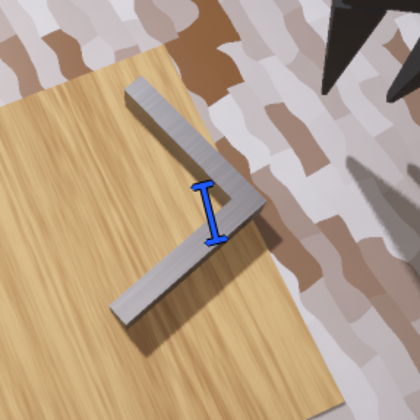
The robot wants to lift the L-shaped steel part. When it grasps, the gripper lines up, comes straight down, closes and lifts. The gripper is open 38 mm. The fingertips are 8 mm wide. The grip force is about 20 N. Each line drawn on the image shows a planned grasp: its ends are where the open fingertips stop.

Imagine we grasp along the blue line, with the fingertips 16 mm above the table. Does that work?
No.
